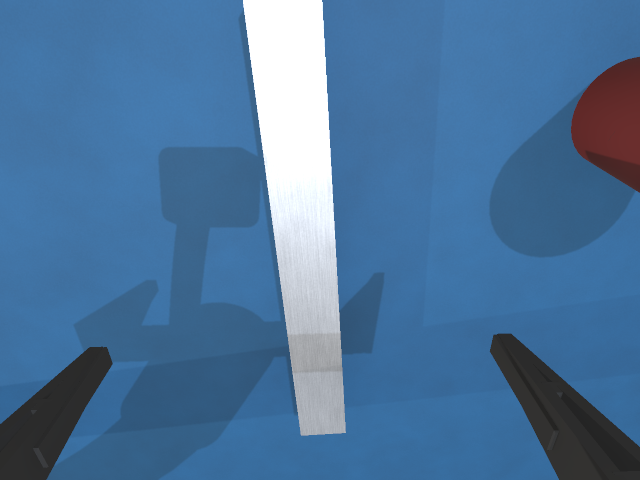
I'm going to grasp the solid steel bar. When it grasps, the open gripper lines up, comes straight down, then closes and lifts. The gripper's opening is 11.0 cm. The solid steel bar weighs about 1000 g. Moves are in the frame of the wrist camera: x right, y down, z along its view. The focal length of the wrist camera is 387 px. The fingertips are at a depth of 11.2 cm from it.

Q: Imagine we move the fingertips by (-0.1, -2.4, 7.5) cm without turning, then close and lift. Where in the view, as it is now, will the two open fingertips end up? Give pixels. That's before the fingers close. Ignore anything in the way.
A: (193, 258) and (420, 251)

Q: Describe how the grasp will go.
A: It's held firmly, and lifts cleanly.

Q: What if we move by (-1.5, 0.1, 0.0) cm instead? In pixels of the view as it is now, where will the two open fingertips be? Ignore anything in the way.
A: (58, 357) and (439, 344)

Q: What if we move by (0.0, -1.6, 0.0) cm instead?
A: (110, 301) and (491, 289)

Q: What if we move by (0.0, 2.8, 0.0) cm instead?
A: (110, 450) and (491, 437)

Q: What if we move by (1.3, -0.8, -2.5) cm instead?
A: (107, 352) and (595, 336)

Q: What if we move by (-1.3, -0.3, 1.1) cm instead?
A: (88, 336) and (434, 324)

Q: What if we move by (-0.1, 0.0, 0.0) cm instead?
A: (106, 355) and (486, 342)

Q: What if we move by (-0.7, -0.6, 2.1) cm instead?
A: (124, 319) and (444, 309)
